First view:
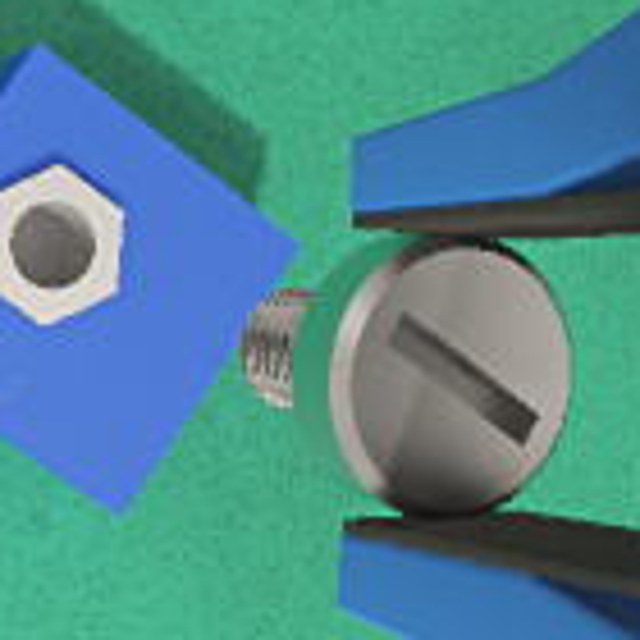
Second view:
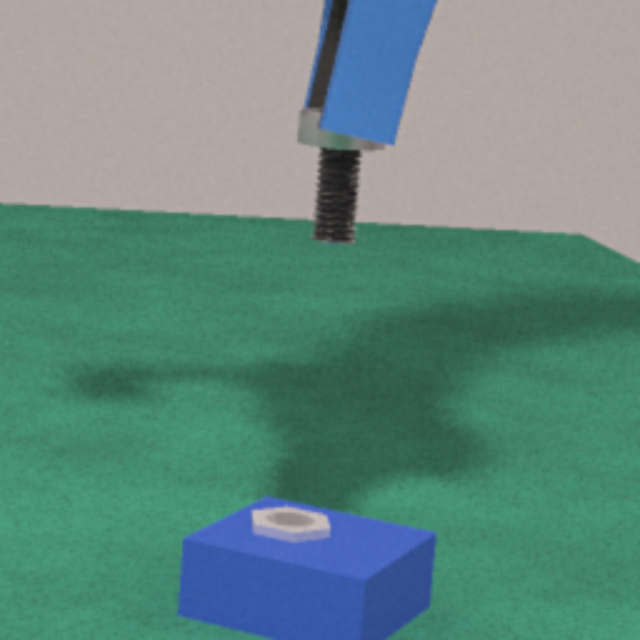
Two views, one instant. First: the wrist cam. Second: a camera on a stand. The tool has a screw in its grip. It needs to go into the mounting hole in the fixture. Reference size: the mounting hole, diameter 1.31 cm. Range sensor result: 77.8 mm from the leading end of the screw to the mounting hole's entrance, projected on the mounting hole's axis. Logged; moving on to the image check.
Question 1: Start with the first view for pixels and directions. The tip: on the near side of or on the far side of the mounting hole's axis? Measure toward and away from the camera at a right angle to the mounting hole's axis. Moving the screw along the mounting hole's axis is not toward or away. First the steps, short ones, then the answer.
The first view: tip at (291, 347), mounting hole at (53, 245)
The second view: tip at (333, 241), mounting hole at (290, 519)
Let g be the gap along the axis, d the offset away from the first view's camera, and s the offset downward in the first view
s ≈ 8.7 mm
In the first view it looks 24.0 mm out along the axis: 0.26 g + 0.96 d - 0.07 s = 24.0
In the second view it looks 72.1 mm out along the axis: 0.96 g + 0.03 d - 0.29 s = 72.1
Solving: g = 77.6 mm, d = 4.6 mm
Final answer: far side
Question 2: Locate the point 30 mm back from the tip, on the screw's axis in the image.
(440, 375)
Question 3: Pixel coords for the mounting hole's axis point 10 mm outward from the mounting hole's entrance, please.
(71, 246)
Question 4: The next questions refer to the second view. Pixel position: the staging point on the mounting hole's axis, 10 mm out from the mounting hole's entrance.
(293, 483)
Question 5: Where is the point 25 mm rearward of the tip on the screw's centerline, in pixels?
(341, 146)
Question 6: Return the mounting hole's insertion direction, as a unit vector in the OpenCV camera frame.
[-0.07, 0.99, 0.14]
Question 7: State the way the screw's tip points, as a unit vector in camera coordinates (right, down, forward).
[-0.07, 0.99, 0.14]
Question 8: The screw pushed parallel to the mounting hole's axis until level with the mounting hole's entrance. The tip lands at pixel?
(309, 530)
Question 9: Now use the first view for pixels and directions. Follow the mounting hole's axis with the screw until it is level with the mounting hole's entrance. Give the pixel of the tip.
(76, 307)
